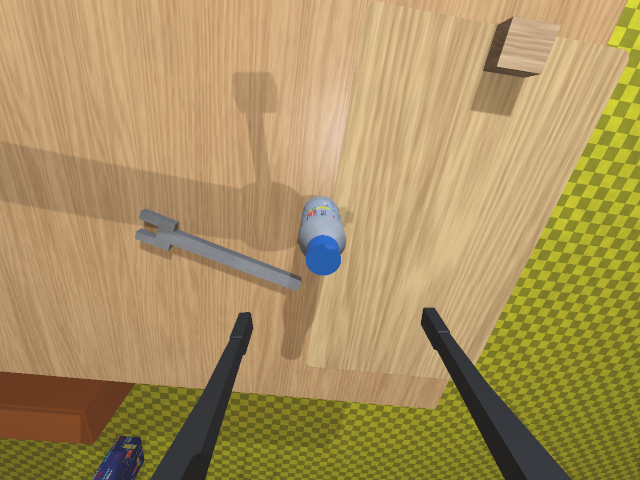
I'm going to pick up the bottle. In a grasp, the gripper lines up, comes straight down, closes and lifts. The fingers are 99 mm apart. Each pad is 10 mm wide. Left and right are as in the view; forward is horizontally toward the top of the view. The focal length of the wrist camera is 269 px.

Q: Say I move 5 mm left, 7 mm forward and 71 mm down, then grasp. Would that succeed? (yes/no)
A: yes

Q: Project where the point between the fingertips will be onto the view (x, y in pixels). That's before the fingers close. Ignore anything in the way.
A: (324, 253)

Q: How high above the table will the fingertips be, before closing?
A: 108 mm
